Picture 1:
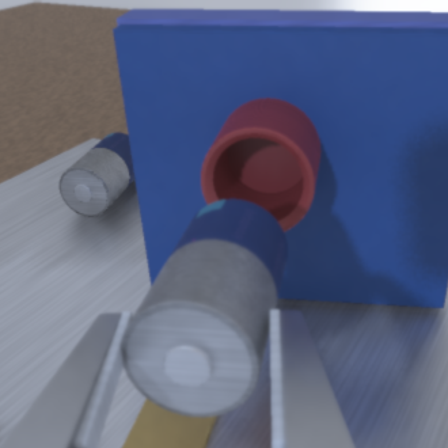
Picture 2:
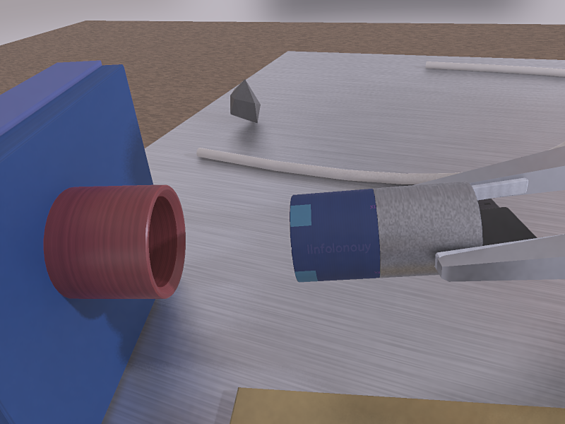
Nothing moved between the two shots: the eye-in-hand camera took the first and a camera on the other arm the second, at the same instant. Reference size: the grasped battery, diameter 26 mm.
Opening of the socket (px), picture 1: (256, 185)
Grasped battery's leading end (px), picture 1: (236, 247)
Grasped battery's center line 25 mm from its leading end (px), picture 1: (216, 296)
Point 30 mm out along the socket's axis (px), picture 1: (240, 232)
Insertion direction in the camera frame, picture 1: [0.13, -0.59, 0.80]
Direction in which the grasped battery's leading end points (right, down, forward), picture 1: [0.13, -0.53, 0.84]
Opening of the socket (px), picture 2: (168, 241)
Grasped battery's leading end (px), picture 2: (295, 238)
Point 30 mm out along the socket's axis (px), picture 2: (266, 240)
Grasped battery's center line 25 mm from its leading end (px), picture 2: (380, 232)
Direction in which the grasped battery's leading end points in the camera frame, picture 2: [-0.99, 0.07, 0.14]
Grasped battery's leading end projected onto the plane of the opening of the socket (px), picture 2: (169, 239)
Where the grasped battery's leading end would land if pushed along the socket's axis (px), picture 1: (258, 185)
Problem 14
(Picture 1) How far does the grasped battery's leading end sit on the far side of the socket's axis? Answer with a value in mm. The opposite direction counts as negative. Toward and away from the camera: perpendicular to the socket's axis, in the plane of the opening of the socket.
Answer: -0.3
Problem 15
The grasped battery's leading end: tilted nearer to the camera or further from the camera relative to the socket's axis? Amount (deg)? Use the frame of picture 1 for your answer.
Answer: 4 degrees further
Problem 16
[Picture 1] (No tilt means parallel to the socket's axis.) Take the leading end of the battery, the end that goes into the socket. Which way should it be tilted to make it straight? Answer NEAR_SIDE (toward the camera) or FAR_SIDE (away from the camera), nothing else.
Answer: NEAR_SIDE
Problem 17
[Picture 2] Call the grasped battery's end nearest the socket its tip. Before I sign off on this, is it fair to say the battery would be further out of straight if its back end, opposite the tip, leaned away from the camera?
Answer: No
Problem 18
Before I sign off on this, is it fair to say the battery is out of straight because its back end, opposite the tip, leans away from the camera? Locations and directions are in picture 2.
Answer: No
